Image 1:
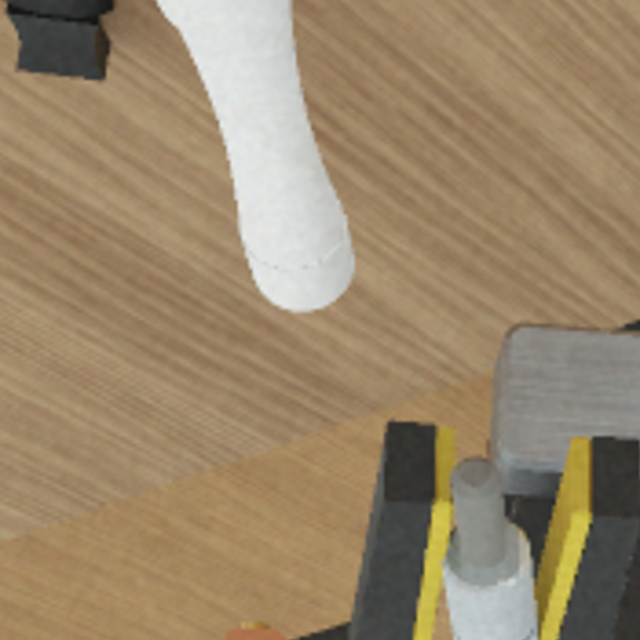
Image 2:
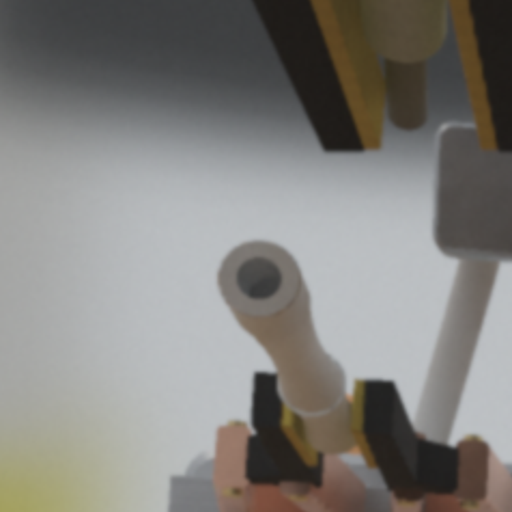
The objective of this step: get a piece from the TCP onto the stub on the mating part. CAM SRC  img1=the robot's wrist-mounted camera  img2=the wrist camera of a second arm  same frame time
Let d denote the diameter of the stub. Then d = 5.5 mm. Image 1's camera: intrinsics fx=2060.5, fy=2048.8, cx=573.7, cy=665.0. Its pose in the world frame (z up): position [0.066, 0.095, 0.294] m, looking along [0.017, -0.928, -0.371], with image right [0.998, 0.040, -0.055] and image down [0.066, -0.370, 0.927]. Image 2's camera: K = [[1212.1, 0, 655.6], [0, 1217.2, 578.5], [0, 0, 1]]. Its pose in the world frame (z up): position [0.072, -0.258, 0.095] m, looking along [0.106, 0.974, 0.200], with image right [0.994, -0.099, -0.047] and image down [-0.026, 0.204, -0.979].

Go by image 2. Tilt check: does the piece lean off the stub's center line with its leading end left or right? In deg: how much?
Left, 3°
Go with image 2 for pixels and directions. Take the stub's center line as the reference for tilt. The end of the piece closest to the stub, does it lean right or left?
It leans left.
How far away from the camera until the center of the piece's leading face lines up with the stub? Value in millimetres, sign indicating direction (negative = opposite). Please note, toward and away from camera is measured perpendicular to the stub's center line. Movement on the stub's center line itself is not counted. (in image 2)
19.0
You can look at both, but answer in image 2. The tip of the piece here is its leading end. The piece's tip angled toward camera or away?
toward
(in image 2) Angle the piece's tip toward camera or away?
away
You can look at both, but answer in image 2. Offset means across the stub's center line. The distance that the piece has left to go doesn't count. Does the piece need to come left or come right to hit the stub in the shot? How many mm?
Right, 23.0 mm
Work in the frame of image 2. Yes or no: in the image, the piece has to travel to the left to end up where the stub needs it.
No
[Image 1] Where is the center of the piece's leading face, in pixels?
(304, 266)
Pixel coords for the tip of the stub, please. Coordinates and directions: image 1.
(475, 473)
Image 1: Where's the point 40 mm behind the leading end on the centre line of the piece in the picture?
(247, 61)
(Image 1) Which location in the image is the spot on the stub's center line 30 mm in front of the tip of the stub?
(453, 303)
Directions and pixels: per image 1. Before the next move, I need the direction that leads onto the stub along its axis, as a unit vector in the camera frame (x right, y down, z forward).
[0.03, 0.45, 0.89]
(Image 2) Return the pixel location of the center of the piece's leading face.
(259, 278)
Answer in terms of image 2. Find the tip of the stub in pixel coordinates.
(407, 118)
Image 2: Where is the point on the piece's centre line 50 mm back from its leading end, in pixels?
(310, 379)
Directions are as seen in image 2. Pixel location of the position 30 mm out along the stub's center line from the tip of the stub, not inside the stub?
(413, 238)
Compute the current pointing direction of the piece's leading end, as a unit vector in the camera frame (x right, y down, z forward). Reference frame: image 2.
[0.14, -0.11, -0.98]
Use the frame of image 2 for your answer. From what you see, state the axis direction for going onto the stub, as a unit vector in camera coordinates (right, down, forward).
[0.16, -0.29, -0.94]
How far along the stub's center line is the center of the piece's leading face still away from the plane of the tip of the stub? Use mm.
6.5 mm
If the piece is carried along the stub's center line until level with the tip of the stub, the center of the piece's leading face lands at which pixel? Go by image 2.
(251, 252)
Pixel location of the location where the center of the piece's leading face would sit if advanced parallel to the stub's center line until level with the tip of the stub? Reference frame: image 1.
(312, 302)
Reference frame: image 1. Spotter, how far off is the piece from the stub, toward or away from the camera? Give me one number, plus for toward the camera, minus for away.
-26.2 mm
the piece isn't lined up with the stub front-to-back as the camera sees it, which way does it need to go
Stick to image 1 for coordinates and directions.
forward, toward the camera
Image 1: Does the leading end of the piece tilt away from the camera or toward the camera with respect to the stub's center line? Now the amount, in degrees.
Away, 11°
